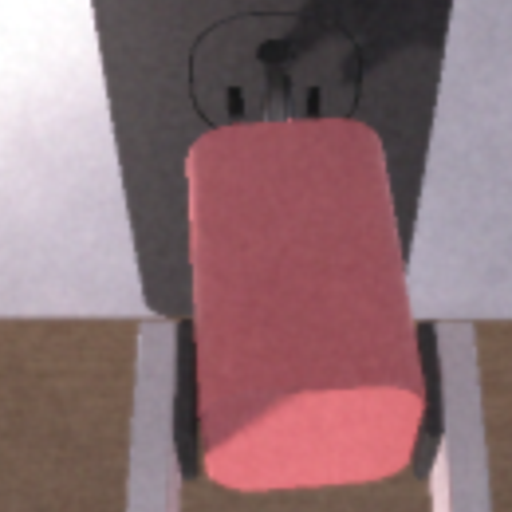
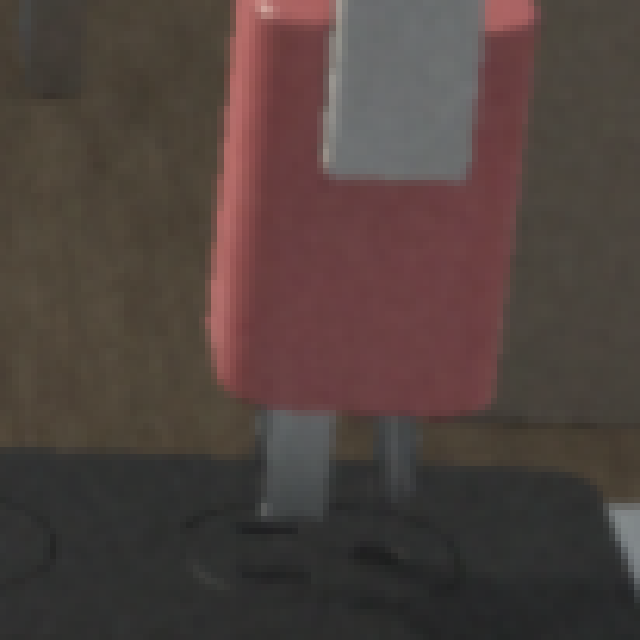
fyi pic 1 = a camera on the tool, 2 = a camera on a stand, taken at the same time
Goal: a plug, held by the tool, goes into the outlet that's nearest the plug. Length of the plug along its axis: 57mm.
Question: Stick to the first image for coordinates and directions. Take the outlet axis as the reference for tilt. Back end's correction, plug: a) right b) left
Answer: b
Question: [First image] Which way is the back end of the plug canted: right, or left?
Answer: It's canted right.
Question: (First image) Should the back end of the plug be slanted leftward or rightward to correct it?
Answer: It should be slanted leftward.
